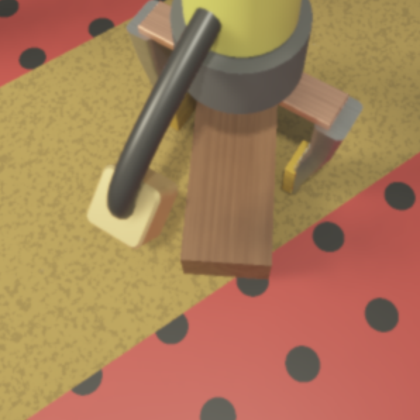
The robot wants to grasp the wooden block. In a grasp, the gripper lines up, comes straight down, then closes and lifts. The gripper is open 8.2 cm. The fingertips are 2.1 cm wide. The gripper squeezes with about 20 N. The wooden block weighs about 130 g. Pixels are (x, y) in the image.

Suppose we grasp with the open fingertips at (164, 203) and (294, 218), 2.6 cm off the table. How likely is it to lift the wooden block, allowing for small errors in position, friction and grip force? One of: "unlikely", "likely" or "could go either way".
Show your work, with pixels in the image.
Way in: clear.
The fingers overlap it by 0.5 cm from their tips.
Width at the pads: 5.5 cm
Once gripped, the pads press on it head-on.
Weight: about 130 g
Center of mass: (232, 179), 2.7 cm horizontally from the middle of where it's gripped
The pads can hold that.
Answer: likely
